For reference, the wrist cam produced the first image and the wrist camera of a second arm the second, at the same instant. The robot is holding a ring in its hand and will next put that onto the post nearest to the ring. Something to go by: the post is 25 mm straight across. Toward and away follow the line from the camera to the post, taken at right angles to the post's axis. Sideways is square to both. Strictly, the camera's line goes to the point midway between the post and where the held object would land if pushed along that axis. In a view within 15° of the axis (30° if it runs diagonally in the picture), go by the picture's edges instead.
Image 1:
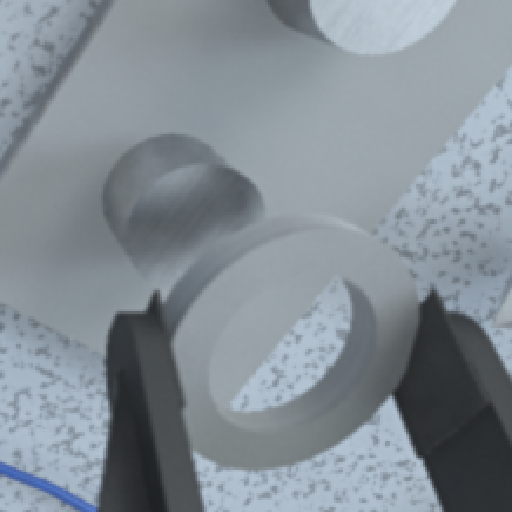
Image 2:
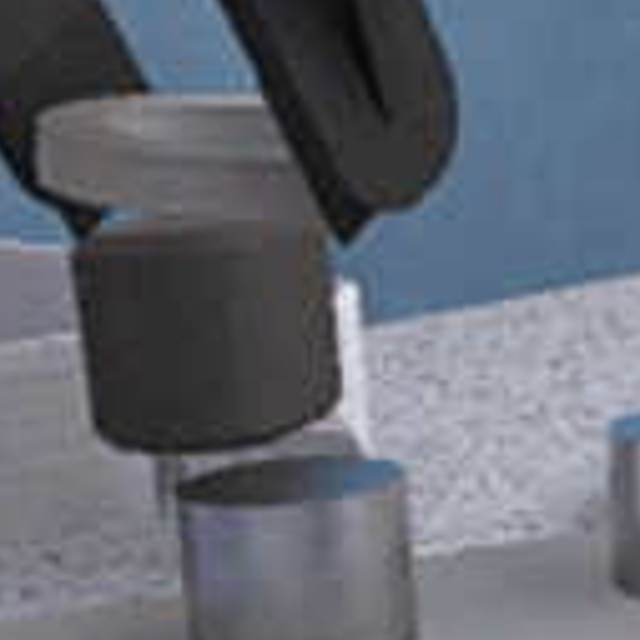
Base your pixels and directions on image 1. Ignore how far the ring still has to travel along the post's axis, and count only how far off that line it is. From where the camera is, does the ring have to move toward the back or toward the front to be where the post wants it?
front
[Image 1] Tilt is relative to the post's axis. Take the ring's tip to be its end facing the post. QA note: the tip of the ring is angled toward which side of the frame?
Left
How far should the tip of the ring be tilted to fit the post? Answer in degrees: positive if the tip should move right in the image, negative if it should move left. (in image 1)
+7°
